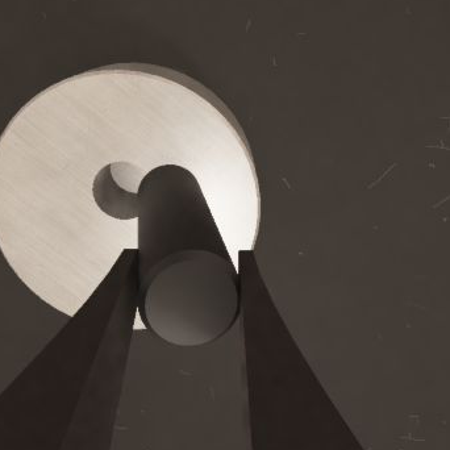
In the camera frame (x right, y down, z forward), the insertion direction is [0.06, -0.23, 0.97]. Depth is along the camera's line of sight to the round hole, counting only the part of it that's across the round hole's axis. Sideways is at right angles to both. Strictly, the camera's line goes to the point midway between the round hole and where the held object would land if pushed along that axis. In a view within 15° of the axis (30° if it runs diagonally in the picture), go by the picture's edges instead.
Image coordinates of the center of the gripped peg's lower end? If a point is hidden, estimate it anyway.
(169, 193)
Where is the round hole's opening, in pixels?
(122, 190)
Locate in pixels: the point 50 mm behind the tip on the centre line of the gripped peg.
(177, 236)
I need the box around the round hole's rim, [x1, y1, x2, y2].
[92, 161, 153, 219]
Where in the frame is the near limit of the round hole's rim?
(134, 164)
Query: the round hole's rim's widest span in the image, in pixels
62 px
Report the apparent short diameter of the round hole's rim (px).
57 px
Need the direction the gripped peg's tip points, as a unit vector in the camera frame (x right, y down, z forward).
[-0.12, -0.19, 0.98]
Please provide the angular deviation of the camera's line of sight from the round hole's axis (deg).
23.2 deg
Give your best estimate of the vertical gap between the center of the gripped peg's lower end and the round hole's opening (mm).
4.9 mm
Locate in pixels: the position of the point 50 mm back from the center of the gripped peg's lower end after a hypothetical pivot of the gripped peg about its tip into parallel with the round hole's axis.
(153, 242)
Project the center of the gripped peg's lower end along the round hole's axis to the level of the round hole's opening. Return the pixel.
(170, 190)
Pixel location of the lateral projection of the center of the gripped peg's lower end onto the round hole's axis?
(120, 194)
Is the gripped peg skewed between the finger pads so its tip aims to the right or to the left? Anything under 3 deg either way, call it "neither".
Left
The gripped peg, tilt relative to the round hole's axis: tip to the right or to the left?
Left
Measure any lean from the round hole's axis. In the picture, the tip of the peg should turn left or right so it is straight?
right
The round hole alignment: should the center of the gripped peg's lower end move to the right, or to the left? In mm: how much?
Left, 20.3 mm
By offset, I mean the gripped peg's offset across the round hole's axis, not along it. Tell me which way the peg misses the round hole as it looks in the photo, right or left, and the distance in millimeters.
Right, 20.3 millimeters
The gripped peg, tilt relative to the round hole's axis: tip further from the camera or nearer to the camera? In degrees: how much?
Further, 6.3 deg
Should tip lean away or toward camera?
toward
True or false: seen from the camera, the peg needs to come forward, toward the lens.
False
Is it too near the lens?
Yes
